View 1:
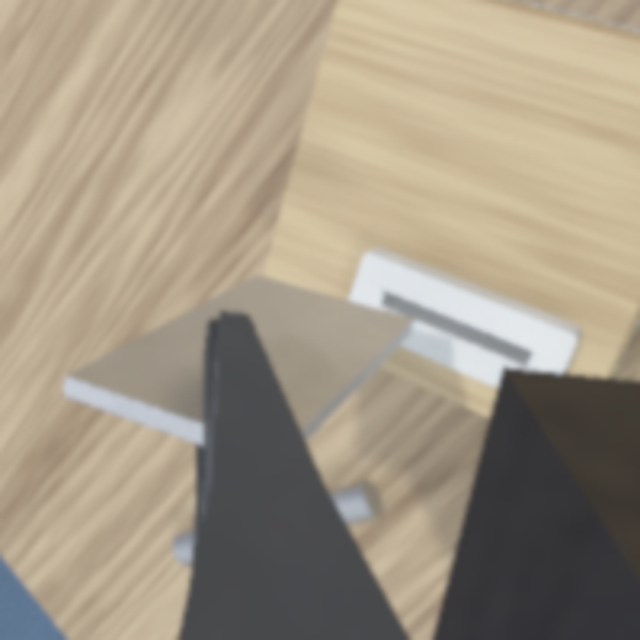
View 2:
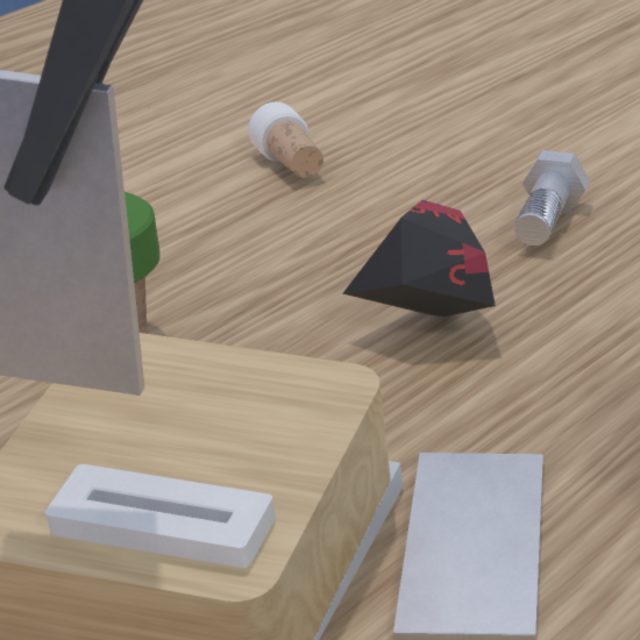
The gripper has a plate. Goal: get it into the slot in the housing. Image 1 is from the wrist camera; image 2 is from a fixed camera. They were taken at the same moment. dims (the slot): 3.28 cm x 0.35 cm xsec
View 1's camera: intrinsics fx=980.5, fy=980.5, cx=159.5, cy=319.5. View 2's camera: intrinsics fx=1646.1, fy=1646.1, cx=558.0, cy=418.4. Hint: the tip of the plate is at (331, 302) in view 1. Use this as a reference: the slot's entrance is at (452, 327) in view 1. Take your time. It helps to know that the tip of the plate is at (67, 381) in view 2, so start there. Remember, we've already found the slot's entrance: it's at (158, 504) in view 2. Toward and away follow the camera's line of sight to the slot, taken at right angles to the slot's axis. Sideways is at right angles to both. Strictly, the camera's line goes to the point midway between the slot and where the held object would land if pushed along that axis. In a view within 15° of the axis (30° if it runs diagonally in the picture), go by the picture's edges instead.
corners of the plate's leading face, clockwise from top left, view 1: (256, 274), (415, 318), (411, 333), (254, 288)
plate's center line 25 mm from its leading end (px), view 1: (285, 335)
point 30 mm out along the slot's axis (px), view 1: (403, 370)
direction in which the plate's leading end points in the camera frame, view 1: [0.46, -0.24, 0.85]
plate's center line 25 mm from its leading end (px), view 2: (53, 281)
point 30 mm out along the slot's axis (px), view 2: (132, 397)
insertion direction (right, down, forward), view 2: [0.02, 0.76, 0.65]
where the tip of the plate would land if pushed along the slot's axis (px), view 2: (93, 475)
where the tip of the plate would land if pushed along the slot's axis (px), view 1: (382, 273)

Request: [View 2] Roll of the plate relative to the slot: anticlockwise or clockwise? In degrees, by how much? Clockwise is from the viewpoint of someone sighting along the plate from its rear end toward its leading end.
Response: 6 deg anticlockwise

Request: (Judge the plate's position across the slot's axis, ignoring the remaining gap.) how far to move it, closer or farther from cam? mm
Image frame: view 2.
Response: closer, 14.6 mm

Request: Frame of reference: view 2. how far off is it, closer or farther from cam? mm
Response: farther, 14.6 mm

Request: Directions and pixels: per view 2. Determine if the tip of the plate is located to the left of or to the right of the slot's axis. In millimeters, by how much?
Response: 11.8 mm left

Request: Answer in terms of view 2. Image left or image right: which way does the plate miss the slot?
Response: Image left

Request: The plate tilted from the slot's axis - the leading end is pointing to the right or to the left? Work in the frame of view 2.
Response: left

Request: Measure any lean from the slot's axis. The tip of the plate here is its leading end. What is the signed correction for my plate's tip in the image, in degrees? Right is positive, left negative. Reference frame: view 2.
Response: 6°
